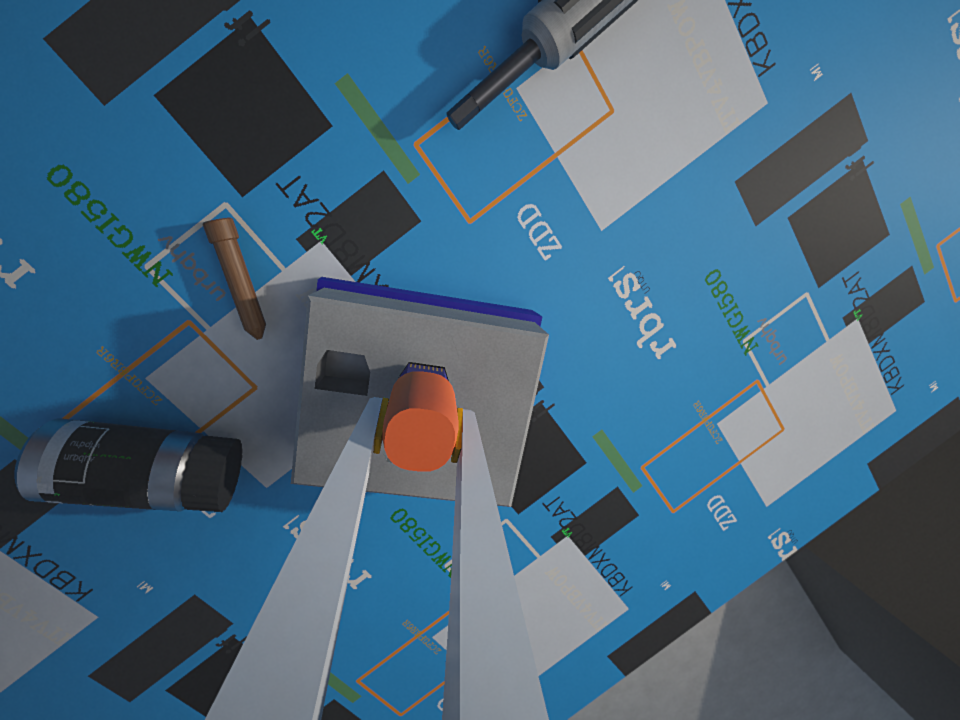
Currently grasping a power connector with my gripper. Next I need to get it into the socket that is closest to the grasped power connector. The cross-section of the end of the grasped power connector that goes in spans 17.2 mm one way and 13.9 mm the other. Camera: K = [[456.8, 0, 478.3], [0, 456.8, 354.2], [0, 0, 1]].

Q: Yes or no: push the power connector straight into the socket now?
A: Yes. It's lined up and straight, so push it straight in.

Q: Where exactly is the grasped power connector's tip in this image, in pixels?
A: (423, 385)

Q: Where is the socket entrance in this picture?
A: (423, 383)

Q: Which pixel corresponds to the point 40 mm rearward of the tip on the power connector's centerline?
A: (420, 434)

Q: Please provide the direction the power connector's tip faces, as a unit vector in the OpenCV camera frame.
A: [-0.10, -0.25, 0.96]

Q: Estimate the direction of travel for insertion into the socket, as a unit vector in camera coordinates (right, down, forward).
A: [-0.10, -0.25, 0.96]

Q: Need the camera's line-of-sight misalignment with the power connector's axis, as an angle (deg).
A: 18 degrees

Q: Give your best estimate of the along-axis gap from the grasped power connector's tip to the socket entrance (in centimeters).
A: 0.11 cm

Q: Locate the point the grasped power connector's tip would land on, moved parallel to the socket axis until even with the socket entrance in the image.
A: (423, 384)
